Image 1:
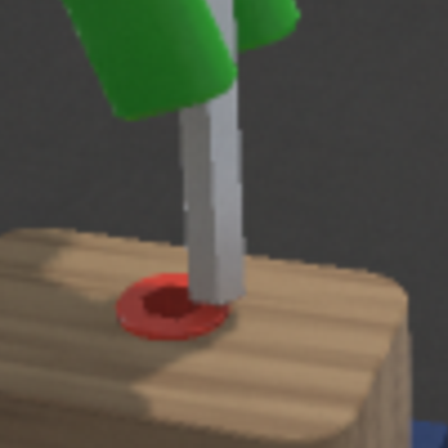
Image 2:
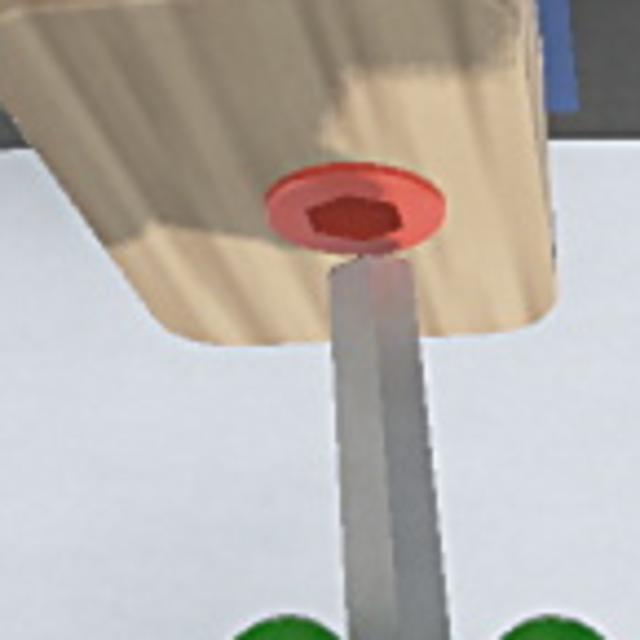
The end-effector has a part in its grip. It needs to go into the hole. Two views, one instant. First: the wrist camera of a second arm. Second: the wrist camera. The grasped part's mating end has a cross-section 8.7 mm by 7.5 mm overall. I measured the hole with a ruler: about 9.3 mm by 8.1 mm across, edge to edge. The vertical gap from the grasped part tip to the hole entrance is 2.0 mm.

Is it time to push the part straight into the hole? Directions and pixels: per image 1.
No. Swing the part's back end 7 degrees toward the viewer, pivoting on its tip. Turn it 8 degrees anticlockwise, as seen from its back end. Move the part 6.1 mm to the left and 2.1 mm away from the viewer. Then slide it straight in.
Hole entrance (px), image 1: (172, 301)
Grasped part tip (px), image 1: (217, 294)
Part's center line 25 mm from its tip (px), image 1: (209, 122)
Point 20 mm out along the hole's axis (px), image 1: (163, 174)
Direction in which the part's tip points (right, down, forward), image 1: [0.02, 0.96, 0.28]
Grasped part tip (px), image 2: (370, 272)
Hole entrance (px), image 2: (355, 219)
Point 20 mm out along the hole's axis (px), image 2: (343, 466)
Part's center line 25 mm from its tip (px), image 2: (394, 586)
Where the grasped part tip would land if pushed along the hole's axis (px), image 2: (370, 251)
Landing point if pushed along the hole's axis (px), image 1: (218, 307)
